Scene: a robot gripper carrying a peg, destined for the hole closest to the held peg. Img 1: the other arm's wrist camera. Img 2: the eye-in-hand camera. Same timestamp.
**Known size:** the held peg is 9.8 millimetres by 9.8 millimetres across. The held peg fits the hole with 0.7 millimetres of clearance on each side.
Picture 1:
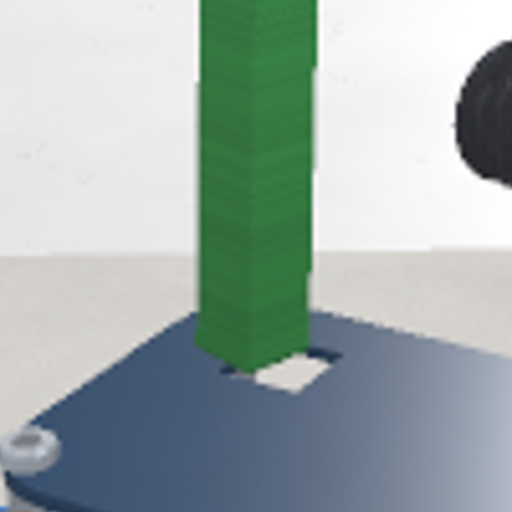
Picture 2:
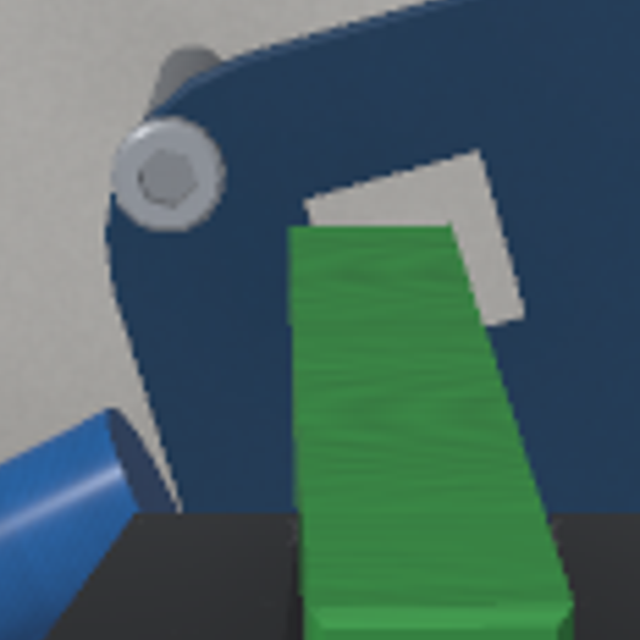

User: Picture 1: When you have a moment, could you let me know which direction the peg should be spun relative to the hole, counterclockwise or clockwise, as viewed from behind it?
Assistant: Counterclockwise
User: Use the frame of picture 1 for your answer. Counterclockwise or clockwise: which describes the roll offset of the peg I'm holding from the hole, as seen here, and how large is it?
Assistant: Clockwise, 15.7°.
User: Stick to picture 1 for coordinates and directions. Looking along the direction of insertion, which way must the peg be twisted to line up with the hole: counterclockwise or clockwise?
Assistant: counterclockwise
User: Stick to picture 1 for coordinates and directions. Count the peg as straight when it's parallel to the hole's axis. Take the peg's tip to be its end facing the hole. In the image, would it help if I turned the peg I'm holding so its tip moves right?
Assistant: Yes
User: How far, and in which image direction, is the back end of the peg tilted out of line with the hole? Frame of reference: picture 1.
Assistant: 2.3° to the right
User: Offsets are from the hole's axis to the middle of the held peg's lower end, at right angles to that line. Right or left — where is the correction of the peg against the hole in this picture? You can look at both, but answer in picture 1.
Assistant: Right
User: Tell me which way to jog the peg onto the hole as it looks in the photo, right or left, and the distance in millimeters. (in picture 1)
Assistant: Right, 3.5 millimeters
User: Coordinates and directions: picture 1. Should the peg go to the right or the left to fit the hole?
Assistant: It should go to the right.
